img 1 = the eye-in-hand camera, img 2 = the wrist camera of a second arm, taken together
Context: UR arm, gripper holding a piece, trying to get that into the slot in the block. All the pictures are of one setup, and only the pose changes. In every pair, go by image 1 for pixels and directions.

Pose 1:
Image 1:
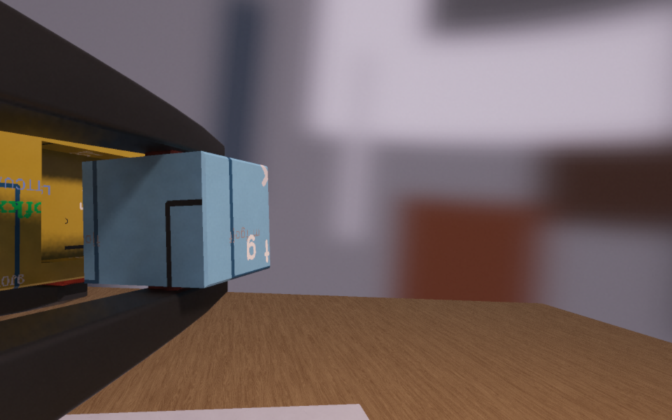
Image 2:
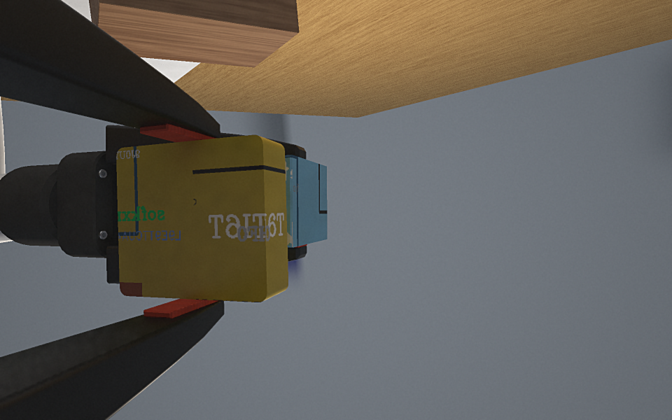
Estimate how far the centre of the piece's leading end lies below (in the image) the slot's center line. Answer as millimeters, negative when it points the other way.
+7
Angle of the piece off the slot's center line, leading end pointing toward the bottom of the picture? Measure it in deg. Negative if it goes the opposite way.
0
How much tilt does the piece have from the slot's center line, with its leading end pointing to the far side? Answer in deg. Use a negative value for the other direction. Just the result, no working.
0
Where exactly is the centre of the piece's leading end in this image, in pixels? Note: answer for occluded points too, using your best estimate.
(131, 221)
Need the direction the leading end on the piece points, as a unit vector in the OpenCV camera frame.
[-0.95, 0.03, 0.31]

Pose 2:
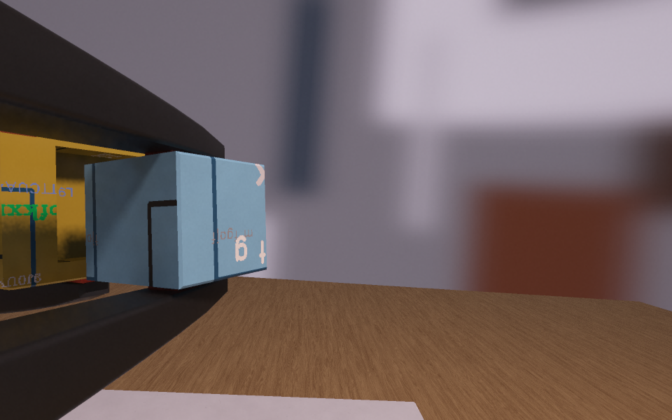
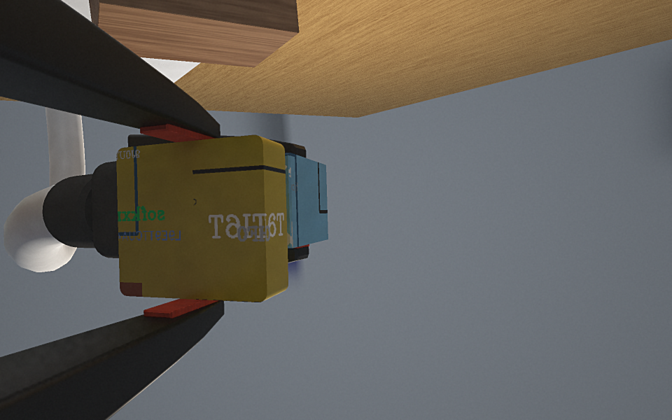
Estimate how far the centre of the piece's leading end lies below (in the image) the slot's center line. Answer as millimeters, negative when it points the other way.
+7
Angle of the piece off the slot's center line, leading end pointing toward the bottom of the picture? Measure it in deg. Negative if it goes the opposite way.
0
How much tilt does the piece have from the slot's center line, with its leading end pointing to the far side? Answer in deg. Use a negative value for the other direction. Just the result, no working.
0
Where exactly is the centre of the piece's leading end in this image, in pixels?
(137, 220)
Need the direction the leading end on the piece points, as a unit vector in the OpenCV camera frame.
[-0.88, 0.03, 0.47]

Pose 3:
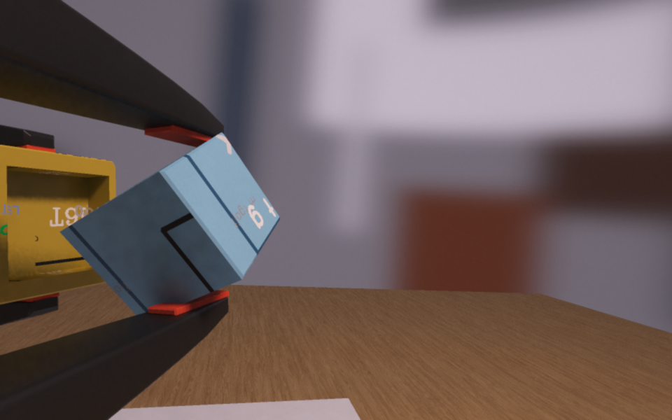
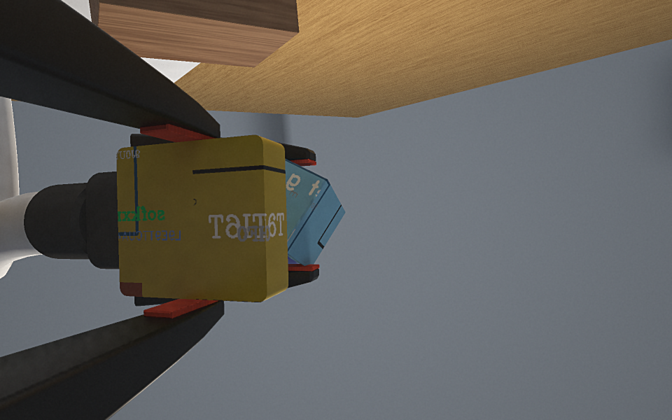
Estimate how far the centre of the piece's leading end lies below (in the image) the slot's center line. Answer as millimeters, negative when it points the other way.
+10
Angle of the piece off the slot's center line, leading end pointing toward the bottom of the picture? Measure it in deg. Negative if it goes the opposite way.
+20
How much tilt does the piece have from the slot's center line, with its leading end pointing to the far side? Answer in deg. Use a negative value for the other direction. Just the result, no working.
+6
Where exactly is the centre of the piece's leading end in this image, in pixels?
(137, 247)
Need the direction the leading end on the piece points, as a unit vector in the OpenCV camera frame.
[-0.85, 0.38, 0.36]

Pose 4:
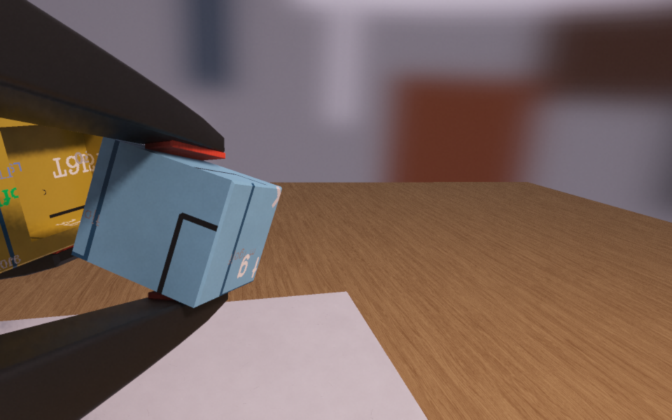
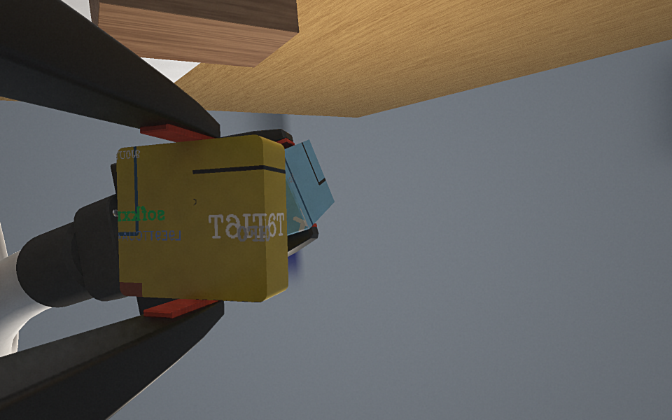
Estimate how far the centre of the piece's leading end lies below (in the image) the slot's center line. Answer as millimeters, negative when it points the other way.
+8
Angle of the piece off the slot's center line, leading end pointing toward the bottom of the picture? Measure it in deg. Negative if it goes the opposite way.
-17
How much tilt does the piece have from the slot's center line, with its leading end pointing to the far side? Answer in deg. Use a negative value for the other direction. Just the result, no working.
-3
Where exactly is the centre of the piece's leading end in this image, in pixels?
(131, 196)
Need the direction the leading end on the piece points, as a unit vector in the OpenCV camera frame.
[-0.93, -0.32, 0.20]

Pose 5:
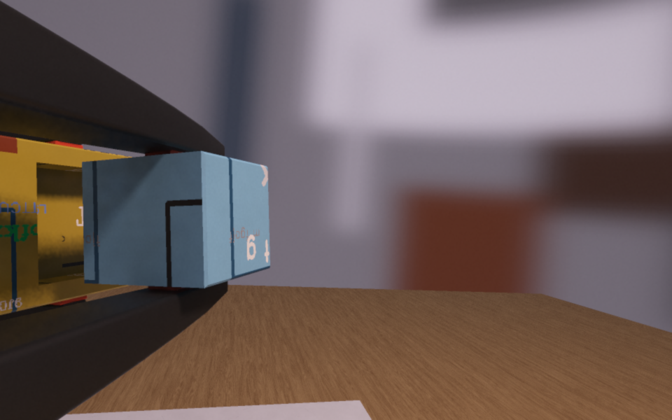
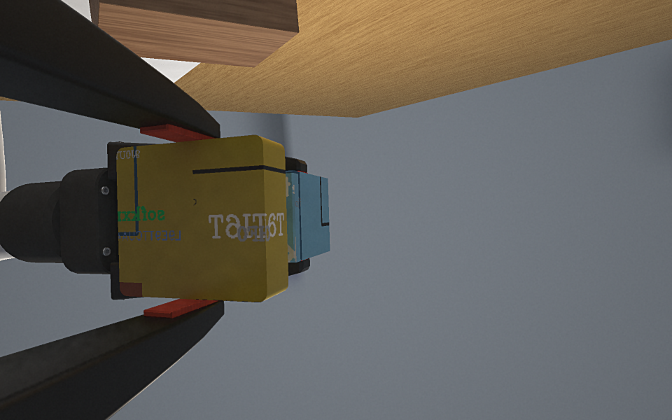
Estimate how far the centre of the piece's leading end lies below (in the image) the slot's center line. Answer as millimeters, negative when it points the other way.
0
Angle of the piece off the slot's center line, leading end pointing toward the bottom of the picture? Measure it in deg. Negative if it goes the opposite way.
0
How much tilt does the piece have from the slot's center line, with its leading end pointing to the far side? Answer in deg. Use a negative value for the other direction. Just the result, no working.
0
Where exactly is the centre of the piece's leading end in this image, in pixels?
(131, 221)
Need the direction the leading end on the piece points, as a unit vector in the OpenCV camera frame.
[-0.95, 0.03, 0.31]

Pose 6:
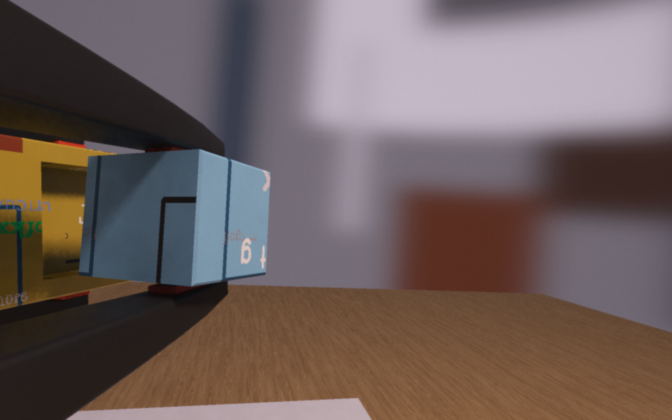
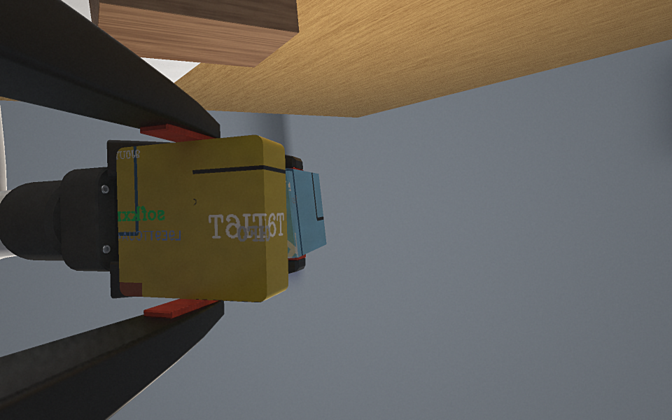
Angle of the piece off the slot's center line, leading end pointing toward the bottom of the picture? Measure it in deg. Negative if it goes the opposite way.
-2
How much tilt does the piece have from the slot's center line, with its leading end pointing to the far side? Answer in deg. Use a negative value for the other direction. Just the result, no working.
+3
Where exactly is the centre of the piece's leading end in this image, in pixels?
(132, 218)
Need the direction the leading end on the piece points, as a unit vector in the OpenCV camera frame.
[-0.93, -0.01, 0.36]
